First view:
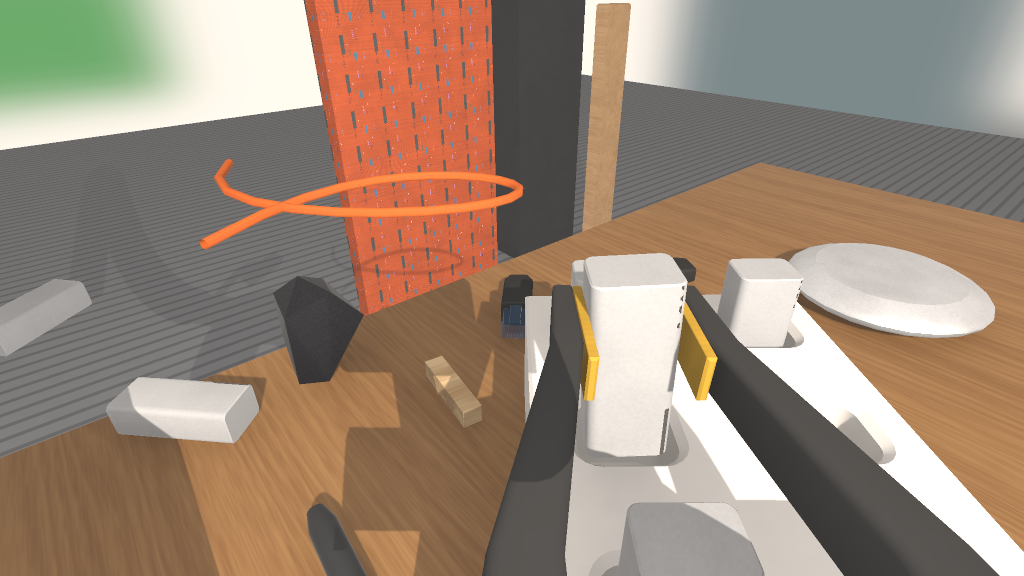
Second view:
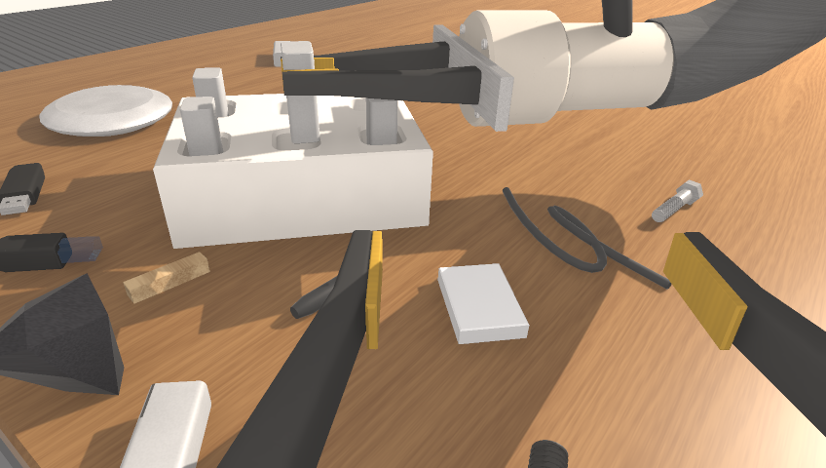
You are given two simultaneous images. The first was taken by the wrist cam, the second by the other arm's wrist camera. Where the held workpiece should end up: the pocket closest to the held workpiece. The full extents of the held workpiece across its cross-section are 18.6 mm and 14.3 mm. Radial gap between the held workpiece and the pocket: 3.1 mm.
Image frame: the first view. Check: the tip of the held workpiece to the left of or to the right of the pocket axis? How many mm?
0.6 mm left
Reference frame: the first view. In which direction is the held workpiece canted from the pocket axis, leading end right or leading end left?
Right
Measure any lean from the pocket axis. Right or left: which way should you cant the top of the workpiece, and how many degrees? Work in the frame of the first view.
Right, 2 degrees
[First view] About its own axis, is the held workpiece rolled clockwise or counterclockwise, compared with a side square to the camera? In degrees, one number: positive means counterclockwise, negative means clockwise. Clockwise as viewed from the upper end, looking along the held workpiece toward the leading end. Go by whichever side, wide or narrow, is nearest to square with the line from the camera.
14
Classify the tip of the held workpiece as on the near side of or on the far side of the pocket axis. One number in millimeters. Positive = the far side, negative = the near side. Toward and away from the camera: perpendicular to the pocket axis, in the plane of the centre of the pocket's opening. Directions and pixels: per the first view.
-5.0
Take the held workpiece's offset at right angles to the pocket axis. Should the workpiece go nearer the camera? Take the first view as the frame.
No
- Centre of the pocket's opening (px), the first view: (625,427)
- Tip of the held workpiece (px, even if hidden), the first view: (621,435)
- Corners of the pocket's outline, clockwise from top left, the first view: (571,400), (664,399), (686,459), (580,460)
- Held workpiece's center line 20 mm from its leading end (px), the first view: (626,369)
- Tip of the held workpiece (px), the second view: (305,135)
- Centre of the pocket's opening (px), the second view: (296,138)
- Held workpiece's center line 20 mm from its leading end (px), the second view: (301,98)
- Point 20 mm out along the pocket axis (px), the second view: (292,101)
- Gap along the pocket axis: 2.2 mm
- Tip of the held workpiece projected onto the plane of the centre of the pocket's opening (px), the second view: (305,139)
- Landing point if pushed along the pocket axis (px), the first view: (620,441)
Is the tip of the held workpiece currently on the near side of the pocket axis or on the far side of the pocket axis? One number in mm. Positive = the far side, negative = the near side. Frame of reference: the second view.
-1.9
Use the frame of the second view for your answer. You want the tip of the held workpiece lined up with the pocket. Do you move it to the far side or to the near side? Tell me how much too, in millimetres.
1.9 mm to the far side
